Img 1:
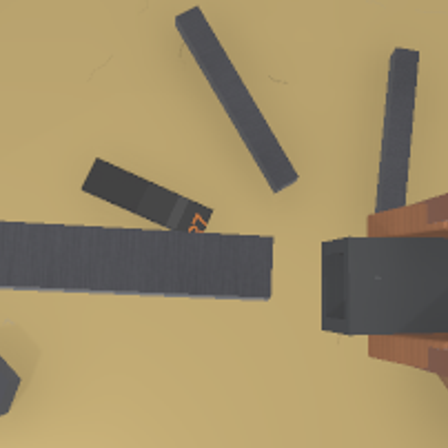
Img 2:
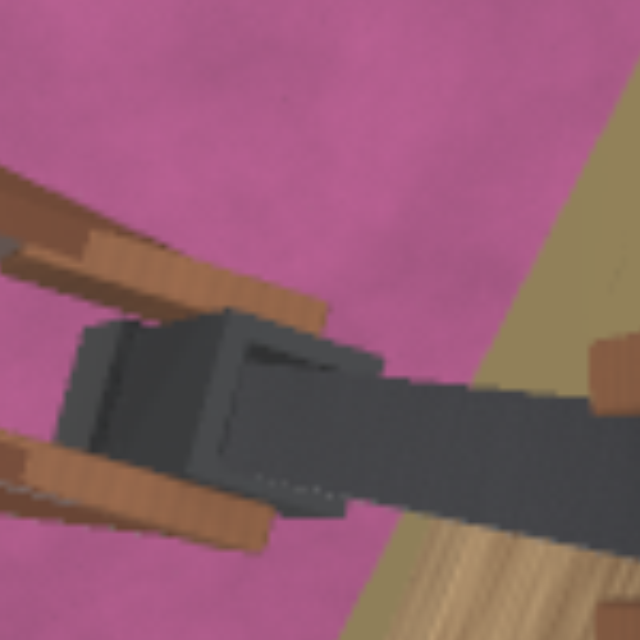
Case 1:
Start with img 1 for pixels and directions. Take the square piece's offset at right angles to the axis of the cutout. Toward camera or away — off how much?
5 mm toward the camera.
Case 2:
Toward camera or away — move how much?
5 mm away from the camera.
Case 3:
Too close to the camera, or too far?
Too close.
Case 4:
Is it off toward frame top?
Yes
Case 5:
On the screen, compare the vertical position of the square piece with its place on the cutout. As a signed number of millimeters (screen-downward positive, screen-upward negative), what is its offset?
-3 mm
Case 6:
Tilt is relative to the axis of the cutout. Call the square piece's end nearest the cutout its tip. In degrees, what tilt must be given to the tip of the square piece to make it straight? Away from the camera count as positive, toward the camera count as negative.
+8°
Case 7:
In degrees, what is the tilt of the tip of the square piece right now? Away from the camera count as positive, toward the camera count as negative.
-8°
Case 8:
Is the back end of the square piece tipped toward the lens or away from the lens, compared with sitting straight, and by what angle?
Away from the lens, 8°
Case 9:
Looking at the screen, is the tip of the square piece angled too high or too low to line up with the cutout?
Too low
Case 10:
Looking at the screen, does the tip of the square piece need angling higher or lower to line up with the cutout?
Higher
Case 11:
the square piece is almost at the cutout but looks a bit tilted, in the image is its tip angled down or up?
its tip is angled down.
